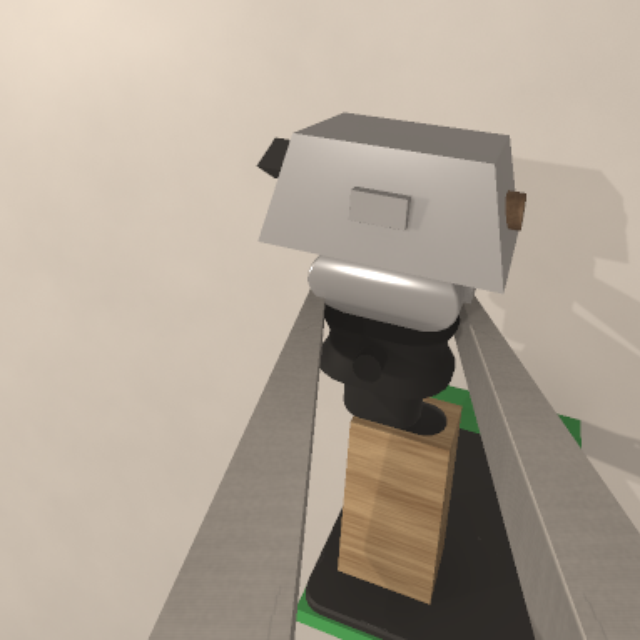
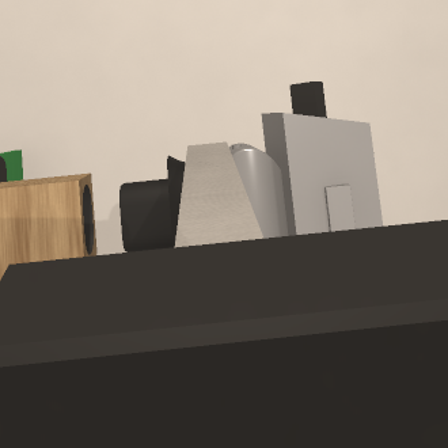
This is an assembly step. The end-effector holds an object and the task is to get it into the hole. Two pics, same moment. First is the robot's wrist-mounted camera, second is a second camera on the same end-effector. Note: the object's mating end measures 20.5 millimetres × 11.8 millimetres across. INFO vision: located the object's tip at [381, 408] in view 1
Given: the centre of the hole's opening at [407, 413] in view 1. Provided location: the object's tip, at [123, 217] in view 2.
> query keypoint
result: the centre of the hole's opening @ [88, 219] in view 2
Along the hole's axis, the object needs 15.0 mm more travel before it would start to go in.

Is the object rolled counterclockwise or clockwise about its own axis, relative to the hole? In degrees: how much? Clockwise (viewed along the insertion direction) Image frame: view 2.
0°
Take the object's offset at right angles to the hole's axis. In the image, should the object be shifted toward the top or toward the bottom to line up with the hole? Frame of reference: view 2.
Toward the top
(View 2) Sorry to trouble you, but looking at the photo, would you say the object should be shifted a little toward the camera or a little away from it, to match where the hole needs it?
away
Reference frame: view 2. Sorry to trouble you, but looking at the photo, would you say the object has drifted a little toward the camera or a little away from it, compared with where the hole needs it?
toward
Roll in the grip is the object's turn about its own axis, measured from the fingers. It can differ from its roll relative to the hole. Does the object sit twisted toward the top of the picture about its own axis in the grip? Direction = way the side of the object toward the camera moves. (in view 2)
yes
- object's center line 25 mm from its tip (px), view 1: [390, 321]
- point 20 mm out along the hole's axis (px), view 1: [414, 353]
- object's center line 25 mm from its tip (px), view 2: [205, 209]
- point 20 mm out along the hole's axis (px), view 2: [146, 213]
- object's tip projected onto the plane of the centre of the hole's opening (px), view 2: [73, 223]
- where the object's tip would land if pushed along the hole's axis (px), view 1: [376, 458]
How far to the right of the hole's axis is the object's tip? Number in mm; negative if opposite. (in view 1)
-7
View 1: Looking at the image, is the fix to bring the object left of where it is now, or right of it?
The fix is to bring it right.
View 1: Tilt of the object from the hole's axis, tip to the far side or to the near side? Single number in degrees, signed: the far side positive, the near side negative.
0
